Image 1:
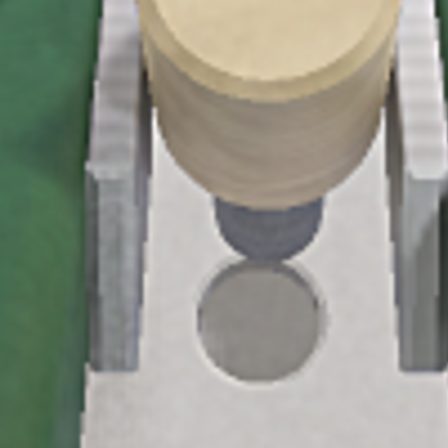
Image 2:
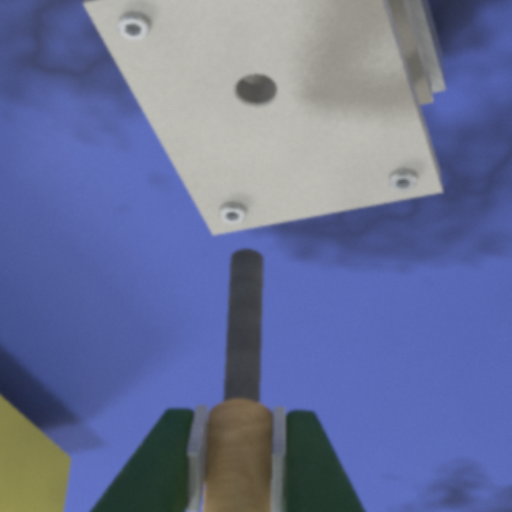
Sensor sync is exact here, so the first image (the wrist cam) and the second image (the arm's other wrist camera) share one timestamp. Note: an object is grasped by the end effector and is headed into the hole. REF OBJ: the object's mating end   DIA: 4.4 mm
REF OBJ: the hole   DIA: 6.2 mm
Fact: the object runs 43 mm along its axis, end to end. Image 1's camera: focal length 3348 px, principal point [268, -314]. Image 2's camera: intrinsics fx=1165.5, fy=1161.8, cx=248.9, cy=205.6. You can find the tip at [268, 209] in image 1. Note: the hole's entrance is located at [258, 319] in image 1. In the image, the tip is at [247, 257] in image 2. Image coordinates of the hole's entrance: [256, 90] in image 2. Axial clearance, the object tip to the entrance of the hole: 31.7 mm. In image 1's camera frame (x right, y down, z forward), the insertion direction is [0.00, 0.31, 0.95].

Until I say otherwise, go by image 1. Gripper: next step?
It's lined up and straight, so push it straight in.
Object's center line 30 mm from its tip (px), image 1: [268, 57]
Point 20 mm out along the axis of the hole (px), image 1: [257, 259]
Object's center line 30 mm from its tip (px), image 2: [239, 460]
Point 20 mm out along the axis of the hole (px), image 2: [253, 190]
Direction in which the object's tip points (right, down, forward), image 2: [0.03, -0.76, 0.65]
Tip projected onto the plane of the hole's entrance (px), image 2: [253, 92]
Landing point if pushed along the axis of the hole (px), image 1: [268, 313]
